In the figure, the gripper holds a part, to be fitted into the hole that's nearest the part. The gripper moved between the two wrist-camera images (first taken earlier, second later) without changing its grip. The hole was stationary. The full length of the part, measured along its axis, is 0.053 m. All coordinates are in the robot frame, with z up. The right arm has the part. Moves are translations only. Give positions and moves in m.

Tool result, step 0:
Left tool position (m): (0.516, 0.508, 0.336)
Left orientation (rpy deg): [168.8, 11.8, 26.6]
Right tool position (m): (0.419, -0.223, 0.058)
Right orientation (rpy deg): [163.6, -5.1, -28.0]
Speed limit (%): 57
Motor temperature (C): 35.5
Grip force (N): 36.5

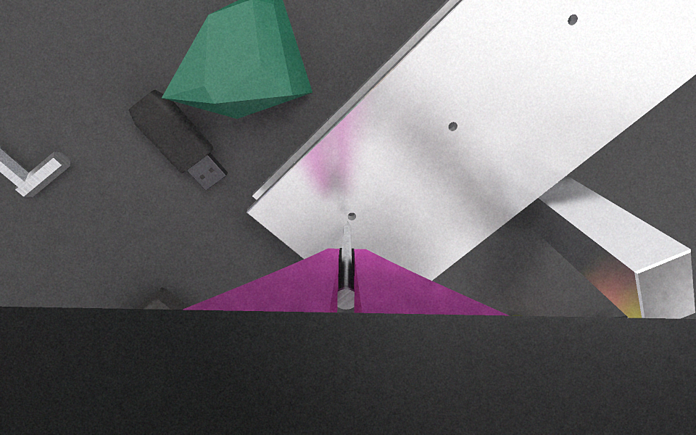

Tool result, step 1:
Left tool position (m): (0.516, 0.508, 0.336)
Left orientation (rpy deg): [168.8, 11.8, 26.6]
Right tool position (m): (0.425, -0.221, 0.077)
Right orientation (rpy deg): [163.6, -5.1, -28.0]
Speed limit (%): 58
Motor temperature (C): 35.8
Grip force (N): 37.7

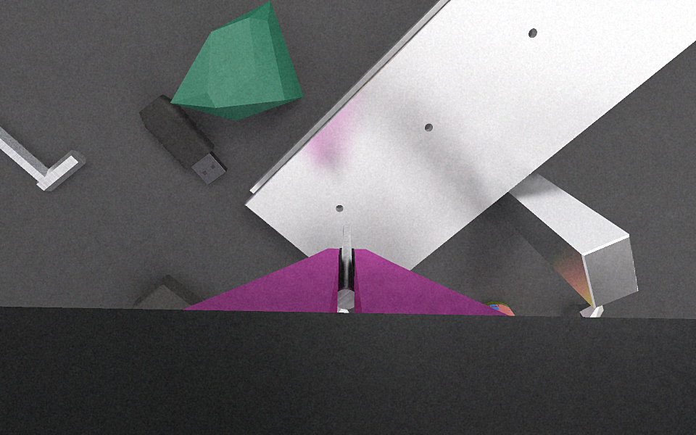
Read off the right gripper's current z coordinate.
0.077 m
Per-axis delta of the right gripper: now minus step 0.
(0.006, 0.002, 0.019)
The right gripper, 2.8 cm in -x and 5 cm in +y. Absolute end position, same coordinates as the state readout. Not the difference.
(0.397, -0.171, 0.077)
